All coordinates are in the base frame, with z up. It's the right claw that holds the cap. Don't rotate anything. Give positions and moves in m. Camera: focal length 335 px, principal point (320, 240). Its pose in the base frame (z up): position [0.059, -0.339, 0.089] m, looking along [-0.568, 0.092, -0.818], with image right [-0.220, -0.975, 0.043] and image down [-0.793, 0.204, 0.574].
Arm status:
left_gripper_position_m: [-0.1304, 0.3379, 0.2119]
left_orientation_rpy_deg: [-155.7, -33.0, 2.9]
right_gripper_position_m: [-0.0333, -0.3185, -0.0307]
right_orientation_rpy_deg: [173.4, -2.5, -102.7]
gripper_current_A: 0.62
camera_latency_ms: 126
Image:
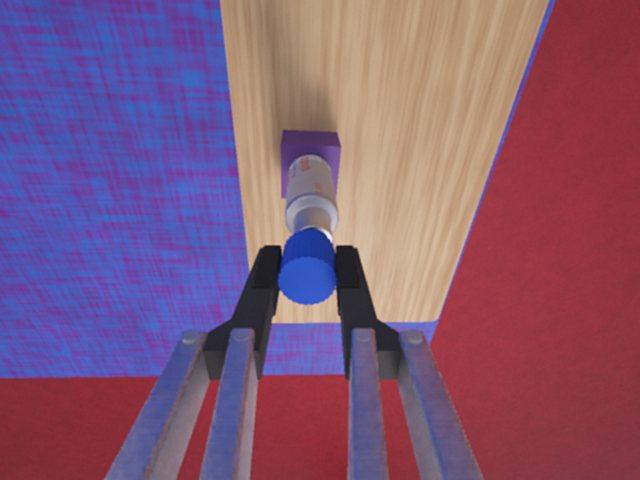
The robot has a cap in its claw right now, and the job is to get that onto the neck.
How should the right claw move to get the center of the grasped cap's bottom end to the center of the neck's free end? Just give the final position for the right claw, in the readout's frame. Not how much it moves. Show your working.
Now at [-0.0333, -0.3185, -0.0307]
Move by [-0.0021, -0.0017, -0.0094]
x: -0.0333 - 0.0021 = -0.0354
y: -0.3185 - 0.0017 = -0.3202
z: -0.0307 - 0.0094 = -0.0401
Answer: [-0.0354, -0.3202, -0.0401]

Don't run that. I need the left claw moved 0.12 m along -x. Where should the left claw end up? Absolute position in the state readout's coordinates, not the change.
[-0.2504, 0.3379, 0.2119]

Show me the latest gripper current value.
0.62 A
